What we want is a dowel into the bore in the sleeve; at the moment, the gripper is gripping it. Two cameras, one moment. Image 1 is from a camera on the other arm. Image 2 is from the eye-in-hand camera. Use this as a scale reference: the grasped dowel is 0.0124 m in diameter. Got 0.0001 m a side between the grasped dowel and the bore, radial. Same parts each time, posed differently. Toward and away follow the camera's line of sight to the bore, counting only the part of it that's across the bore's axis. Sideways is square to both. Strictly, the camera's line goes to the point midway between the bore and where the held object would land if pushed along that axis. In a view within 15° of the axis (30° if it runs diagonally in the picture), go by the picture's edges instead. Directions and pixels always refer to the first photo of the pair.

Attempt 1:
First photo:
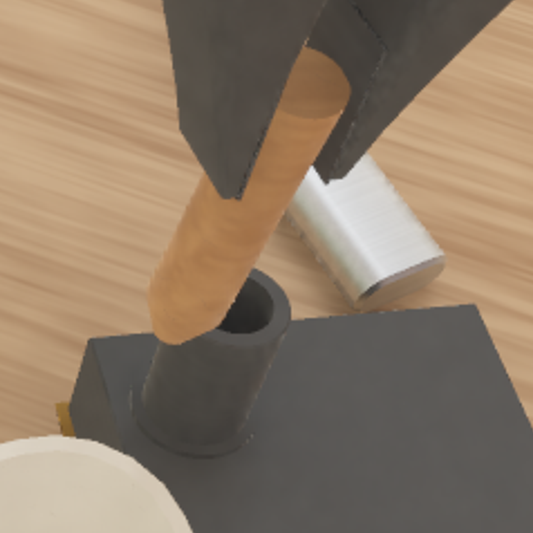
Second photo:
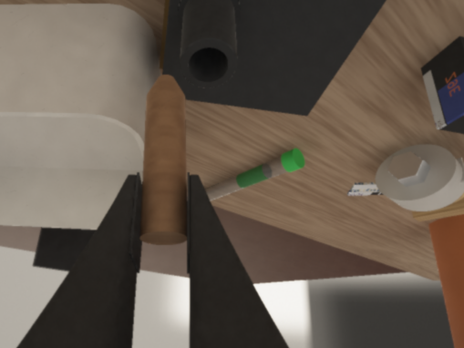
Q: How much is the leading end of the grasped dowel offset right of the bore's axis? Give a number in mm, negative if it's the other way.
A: -7.8

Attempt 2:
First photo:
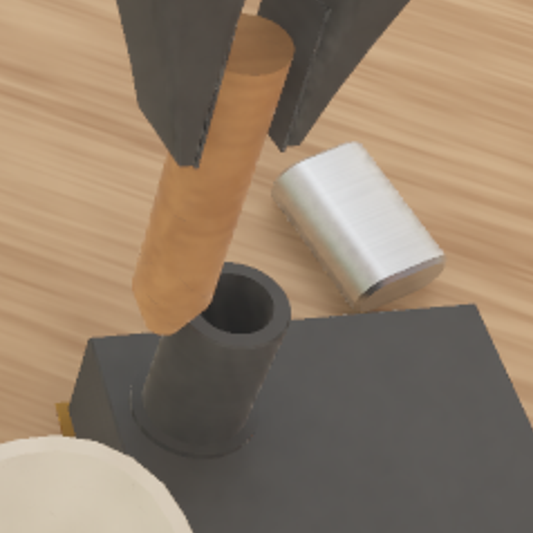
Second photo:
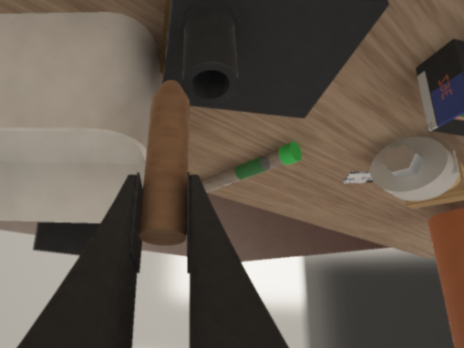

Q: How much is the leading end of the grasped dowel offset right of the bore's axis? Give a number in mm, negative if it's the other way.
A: -9.6

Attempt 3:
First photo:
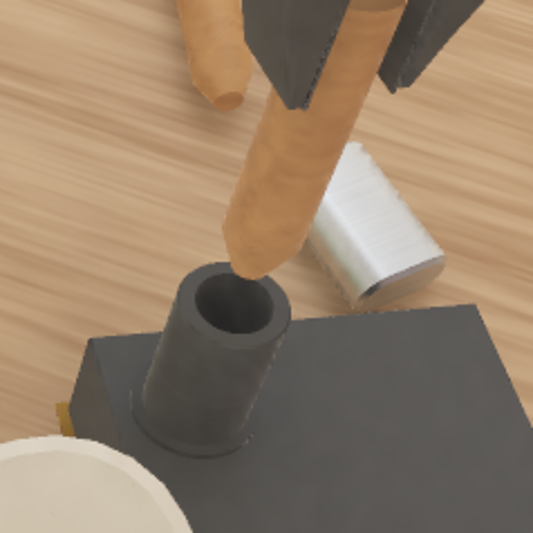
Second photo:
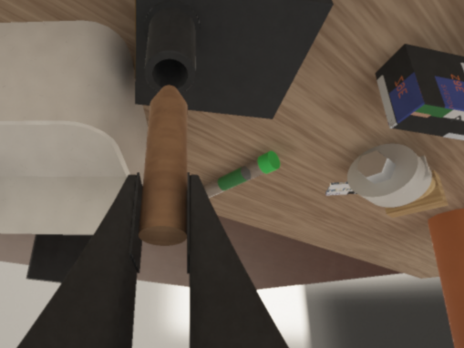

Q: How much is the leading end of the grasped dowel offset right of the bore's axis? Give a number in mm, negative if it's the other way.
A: 0.0

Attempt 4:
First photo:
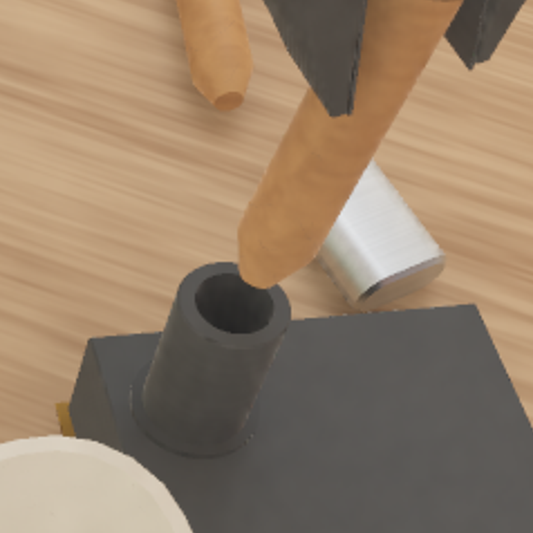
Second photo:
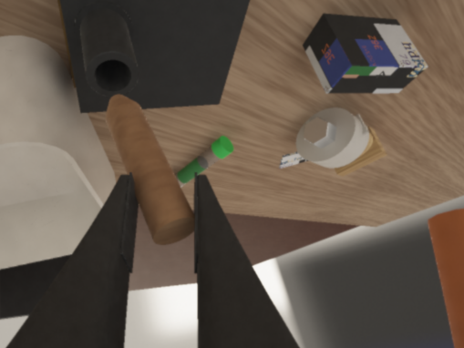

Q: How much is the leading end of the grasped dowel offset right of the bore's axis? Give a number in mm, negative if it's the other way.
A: +1.6

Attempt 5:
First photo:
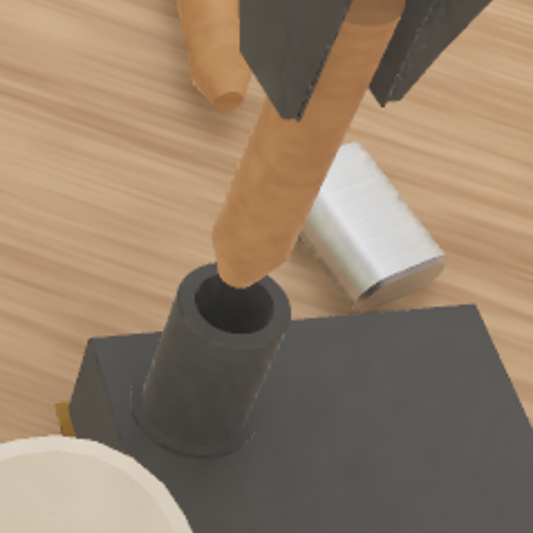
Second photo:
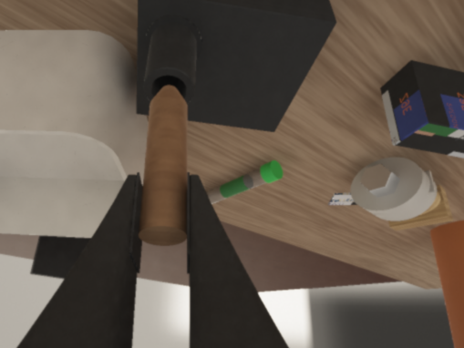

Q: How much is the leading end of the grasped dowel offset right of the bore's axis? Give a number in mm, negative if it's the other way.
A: -1.3
